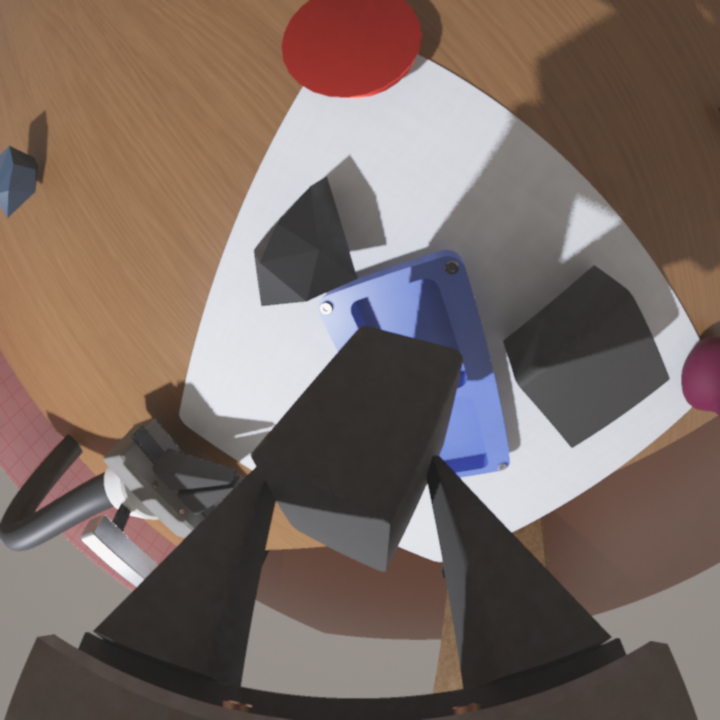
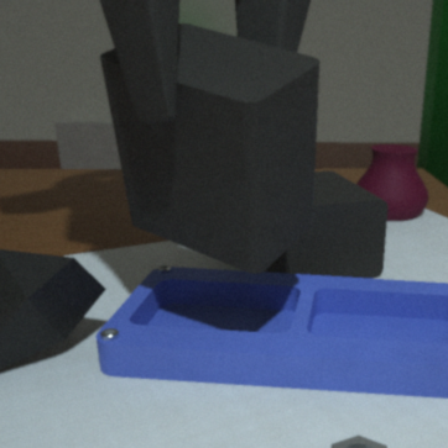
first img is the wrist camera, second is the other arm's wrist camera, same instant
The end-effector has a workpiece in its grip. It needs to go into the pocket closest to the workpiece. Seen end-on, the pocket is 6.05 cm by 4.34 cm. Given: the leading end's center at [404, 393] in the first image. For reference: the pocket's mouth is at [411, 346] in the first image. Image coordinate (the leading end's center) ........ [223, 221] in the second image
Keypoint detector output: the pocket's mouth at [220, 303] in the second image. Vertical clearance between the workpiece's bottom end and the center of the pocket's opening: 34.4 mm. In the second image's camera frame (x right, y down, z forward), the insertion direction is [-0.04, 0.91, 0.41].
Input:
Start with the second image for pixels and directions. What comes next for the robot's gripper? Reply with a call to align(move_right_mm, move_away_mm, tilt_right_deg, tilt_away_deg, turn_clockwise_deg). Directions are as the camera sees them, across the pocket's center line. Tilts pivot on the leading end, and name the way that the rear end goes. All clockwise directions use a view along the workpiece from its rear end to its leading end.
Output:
align(-2.6, 1.0, 2, 17, -24)

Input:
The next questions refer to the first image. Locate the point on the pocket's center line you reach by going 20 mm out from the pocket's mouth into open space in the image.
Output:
[407, 368]

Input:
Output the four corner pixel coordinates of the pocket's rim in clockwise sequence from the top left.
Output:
[346, 303], [434, 275], [469, 385], [391, 402]

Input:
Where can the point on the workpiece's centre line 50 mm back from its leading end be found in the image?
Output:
[344, 497]

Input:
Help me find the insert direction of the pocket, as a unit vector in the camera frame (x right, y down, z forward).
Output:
[0.22, -0.52, 0.83]

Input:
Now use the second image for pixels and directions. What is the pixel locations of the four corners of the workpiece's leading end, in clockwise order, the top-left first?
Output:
[126, 223], [195, 175], [317, 219], [258, 276]

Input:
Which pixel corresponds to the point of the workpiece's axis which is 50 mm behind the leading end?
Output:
[214, 92]

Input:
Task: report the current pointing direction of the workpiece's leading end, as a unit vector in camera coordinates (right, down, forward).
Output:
[-0.06, 0.75, 0.66]

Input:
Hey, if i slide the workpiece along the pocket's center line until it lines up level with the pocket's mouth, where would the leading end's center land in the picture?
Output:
[226, 304]

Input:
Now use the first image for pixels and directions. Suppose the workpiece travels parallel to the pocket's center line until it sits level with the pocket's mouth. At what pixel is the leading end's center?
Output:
[412, 351]

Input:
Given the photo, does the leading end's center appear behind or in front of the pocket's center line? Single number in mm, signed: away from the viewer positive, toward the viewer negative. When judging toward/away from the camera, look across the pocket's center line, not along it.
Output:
+3
